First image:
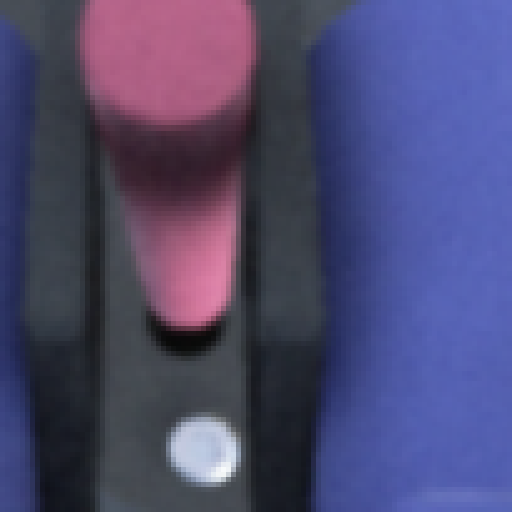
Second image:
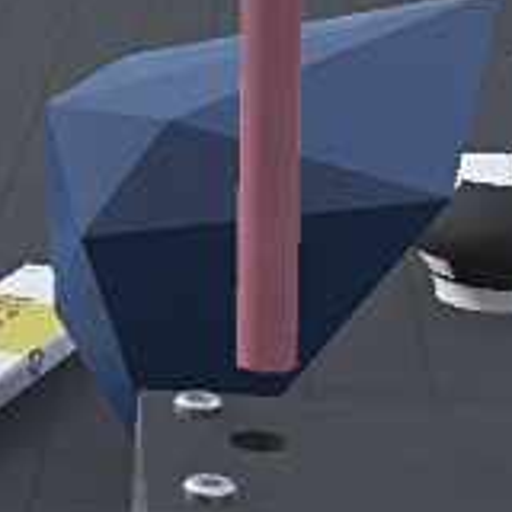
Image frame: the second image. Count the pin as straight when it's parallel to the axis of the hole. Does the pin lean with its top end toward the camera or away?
away

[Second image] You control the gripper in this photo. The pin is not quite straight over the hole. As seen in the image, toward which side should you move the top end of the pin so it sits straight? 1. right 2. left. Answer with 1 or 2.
1

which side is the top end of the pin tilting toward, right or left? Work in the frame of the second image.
left
